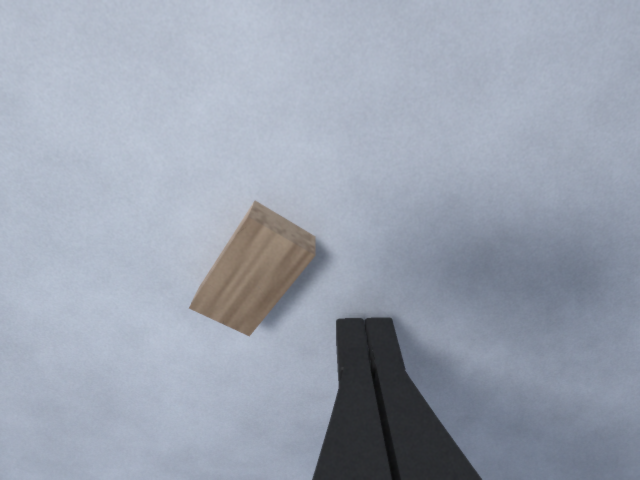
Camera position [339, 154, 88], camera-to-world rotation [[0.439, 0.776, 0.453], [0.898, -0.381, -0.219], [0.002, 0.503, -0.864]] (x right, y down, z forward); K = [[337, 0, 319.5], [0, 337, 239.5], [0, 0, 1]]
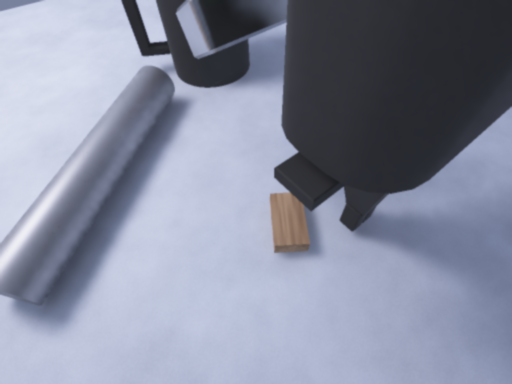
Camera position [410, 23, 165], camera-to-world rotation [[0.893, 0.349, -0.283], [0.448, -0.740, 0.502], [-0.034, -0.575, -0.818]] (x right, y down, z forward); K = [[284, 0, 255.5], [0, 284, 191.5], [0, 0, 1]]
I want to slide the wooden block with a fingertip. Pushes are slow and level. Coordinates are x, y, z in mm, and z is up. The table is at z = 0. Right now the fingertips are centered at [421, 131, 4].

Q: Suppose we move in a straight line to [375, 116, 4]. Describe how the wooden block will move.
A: It slides, and turns counterclockwise by about 45° (seen from above).
